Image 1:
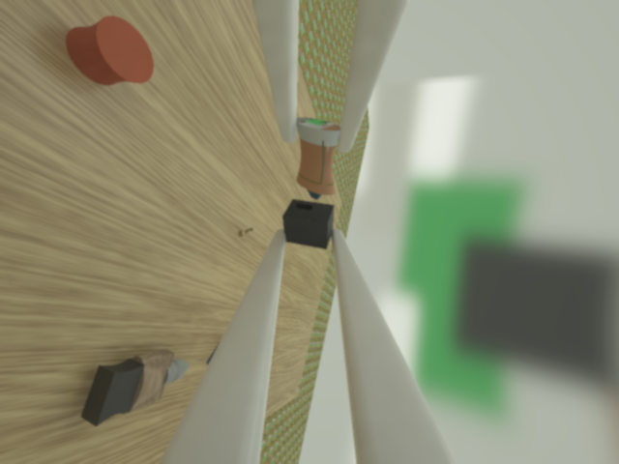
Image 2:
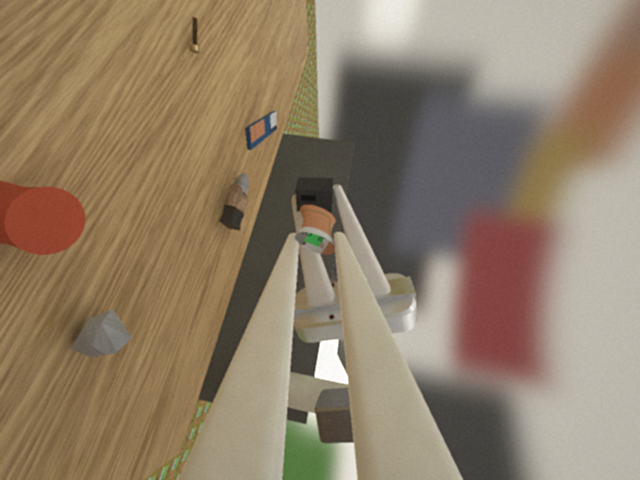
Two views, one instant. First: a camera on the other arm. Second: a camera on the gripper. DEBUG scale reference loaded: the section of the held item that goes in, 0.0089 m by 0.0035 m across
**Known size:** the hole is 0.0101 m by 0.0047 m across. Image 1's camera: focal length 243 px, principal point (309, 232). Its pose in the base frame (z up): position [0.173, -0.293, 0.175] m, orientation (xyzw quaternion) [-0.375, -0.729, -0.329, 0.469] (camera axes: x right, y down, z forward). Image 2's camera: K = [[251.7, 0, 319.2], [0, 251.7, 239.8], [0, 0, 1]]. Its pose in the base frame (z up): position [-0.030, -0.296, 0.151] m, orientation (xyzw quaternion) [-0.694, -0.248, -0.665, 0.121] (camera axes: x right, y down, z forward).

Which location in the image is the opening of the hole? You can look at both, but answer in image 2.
(308, 198)
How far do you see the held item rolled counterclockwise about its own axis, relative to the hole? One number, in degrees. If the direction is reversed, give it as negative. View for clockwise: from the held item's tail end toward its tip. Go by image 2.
-27
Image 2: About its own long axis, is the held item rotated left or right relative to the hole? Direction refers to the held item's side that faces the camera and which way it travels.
Right
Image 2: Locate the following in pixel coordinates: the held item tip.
(318, 209)
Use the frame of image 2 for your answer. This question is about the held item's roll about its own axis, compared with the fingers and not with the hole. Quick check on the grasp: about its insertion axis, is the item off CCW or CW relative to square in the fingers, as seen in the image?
CW
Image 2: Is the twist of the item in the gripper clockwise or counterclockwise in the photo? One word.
clockwise
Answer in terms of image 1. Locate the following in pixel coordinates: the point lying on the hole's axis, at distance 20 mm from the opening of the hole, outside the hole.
(302, 173)
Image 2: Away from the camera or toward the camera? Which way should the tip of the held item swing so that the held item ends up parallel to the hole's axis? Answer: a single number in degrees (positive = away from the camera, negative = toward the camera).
-2
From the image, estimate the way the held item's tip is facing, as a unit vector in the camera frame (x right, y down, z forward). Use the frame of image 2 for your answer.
[0.03, -0.60, 0.80]
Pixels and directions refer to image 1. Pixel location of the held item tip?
(314, 197)
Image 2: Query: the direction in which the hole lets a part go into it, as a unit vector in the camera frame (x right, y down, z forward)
[0.06, -0.63, 0.78]
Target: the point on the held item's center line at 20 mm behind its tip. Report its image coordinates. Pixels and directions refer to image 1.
(316, 160)
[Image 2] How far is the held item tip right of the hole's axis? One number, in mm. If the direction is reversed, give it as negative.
8
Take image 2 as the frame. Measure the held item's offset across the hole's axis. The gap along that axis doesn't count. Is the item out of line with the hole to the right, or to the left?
right
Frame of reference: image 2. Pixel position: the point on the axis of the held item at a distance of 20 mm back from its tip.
(317, 226)
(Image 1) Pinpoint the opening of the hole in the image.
(303, 206)
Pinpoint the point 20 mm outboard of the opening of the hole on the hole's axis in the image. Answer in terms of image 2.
(305, 214)
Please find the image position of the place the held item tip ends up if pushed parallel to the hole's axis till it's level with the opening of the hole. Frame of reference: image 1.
(314, 211)
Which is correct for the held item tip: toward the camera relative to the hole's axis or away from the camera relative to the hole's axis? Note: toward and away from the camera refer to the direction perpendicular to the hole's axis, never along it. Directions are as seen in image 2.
Away
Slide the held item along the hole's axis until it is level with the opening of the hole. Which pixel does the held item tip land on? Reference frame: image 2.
(319, 202)
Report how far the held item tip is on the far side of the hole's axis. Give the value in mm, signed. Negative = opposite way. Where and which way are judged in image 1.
-5
